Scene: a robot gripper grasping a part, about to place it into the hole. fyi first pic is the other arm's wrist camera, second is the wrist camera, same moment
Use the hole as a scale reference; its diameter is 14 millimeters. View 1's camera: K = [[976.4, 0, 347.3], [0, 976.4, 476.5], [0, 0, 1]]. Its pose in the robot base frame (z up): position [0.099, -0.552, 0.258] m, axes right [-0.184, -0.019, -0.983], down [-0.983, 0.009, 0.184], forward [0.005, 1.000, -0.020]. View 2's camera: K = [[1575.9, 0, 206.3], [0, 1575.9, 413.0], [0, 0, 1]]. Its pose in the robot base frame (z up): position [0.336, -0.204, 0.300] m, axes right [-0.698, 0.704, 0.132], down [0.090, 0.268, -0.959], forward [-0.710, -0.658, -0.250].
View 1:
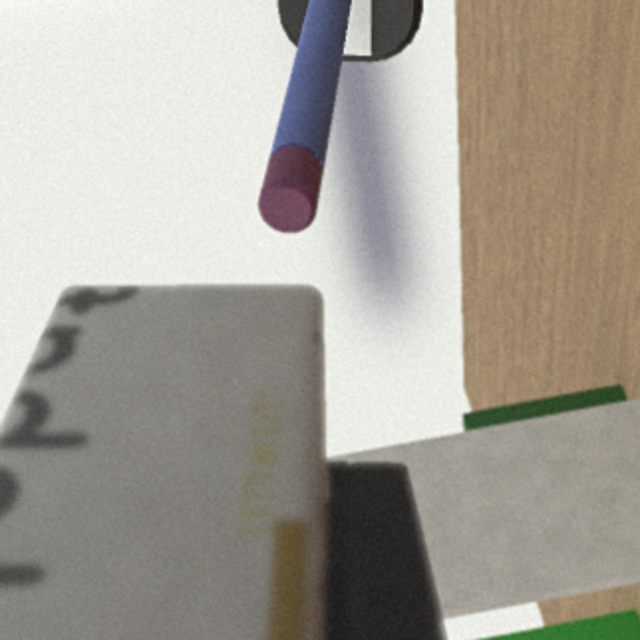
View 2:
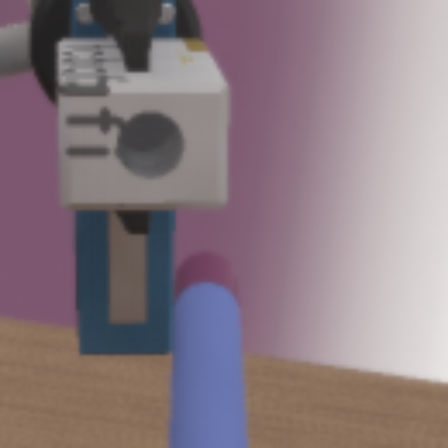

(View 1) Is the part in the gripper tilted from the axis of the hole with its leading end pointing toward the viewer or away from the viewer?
away
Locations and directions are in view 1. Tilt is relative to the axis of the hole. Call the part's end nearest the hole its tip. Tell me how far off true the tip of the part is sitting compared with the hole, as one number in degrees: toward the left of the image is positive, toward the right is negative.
3°
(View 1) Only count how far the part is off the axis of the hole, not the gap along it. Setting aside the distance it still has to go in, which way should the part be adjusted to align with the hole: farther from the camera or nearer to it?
Nearer
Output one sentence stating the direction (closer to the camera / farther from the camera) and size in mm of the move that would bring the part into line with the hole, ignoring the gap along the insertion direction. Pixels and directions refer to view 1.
Move it 3.6 mm closer to the camera.
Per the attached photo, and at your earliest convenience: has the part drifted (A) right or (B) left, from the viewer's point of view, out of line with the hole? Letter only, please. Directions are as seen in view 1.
A
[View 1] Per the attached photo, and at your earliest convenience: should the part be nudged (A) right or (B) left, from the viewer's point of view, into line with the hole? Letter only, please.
B
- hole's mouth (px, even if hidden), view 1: [202, 423]
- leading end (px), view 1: [286, 209]
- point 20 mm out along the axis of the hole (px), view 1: [218, 334]
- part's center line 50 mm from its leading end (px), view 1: [311, 92]
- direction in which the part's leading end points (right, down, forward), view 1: [-0.06, 0.69, -0.72]
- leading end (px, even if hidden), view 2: [206, 279]
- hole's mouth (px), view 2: [150, 145]
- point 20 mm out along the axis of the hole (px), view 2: [156, 168]
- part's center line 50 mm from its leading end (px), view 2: [207, 412]
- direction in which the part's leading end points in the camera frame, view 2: [-0.01, -0.44, 0.90]
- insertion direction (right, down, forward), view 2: [-0.10, -0.38, 0.92]
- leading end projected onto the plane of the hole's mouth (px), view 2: [174, 177]
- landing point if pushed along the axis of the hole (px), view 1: [264, 457]
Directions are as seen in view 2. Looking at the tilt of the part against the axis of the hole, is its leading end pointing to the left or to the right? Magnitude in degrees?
right, 5°
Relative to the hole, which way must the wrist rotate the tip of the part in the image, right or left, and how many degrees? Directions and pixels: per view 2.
Left, 5 degrees
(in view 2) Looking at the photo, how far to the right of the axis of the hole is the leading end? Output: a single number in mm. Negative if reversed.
+4.8
